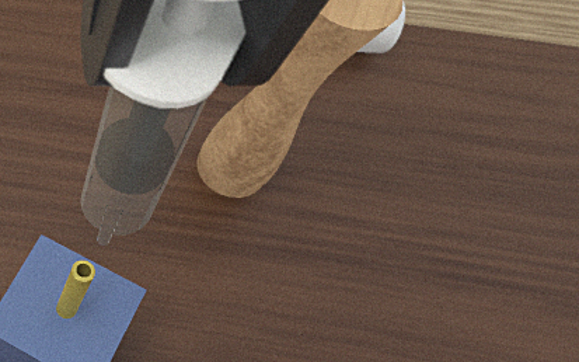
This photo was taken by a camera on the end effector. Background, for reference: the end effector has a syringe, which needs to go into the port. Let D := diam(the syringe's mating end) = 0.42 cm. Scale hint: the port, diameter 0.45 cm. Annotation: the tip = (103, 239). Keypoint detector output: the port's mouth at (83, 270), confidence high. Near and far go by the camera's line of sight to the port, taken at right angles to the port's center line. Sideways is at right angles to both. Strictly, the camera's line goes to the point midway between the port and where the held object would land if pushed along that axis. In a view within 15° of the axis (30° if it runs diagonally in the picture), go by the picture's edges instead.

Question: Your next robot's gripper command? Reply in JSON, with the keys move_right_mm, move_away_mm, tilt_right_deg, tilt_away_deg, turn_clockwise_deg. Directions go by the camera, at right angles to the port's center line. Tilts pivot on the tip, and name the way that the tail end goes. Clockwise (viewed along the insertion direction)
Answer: {"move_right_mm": -1.4, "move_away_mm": -0.3, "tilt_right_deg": 2, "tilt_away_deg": 1, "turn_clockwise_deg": 0}

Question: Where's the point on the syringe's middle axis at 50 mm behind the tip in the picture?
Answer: (142, 131)

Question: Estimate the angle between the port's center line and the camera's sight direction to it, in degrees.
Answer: 25 degrees

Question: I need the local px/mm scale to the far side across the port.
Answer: 3.1

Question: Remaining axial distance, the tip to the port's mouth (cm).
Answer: 2.2 cm

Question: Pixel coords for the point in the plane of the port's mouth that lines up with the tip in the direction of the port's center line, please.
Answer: (88, 271)

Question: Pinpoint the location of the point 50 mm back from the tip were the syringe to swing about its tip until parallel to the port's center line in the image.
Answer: (153, 132)

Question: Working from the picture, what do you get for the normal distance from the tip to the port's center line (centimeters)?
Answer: 0.1 cm
